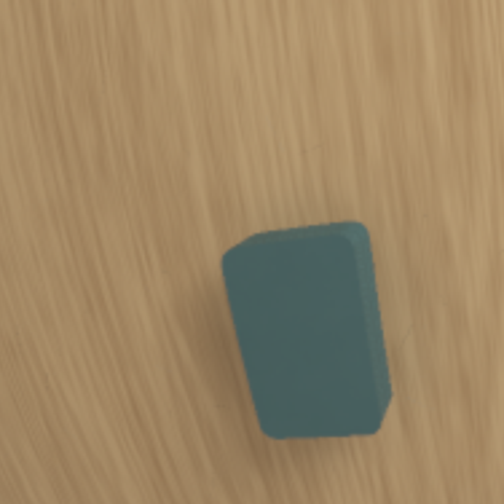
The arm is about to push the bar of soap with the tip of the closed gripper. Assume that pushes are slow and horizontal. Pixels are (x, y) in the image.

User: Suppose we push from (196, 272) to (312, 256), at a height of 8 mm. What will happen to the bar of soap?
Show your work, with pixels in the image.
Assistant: In the image, it goes mostly right.
The center of mass is at (310, 333). Projected to the push's height, it's at (314, 329).
The push's line passes above the center of mass.
Pushing right, above the center of mass, turns it clockwise.
Answer: It slides, and turns clockwise by about 35° (seen from above).
